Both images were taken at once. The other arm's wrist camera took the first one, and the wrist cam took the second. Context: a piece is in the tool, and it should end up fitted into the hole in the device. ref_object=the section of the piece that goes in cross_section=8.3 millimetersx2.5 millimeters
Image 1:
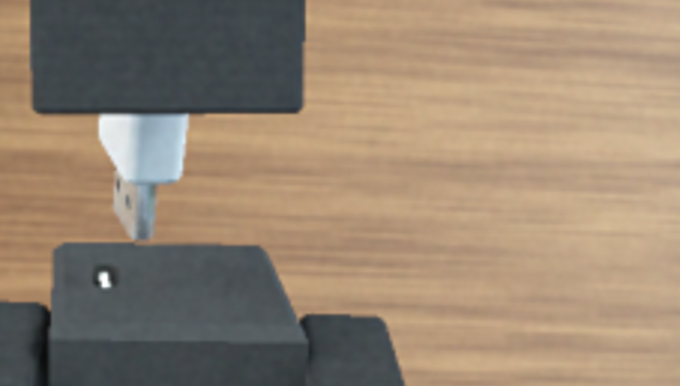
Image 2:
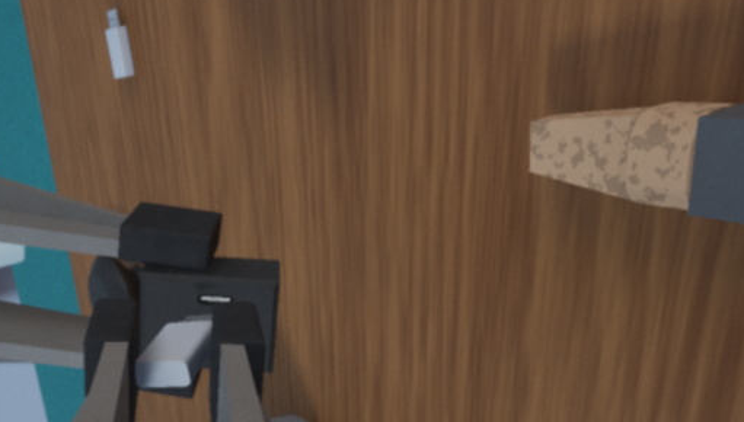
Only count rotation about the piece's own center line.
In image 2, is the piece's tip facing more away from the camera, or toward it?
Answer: Away
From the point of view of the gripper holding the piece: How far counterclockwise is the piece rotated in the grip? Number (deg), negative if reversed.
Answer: 15
